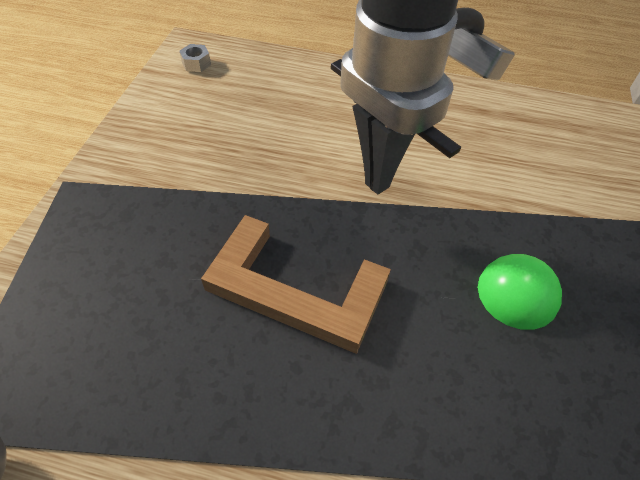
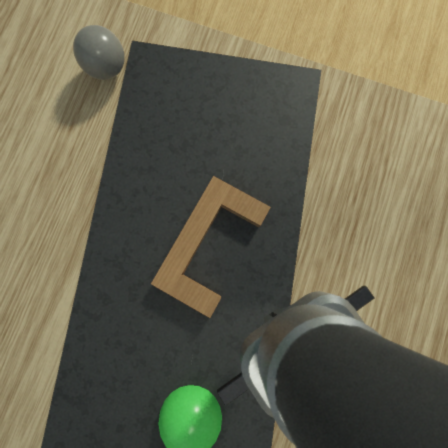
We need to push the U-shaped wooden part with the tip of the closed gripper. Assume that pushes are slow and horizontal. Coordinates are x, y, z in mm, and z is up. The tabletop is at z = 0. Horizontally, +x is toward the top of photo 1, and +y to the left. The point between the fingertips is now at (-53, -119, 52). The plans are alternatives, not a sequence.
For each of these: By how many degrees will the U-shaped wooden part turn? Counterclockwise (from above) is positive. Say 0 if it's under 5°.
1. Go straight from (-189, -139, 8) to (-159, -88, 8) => 0
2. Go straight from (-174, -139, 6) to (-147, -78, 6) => 0
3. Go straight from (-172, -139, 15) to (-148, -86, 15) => 0
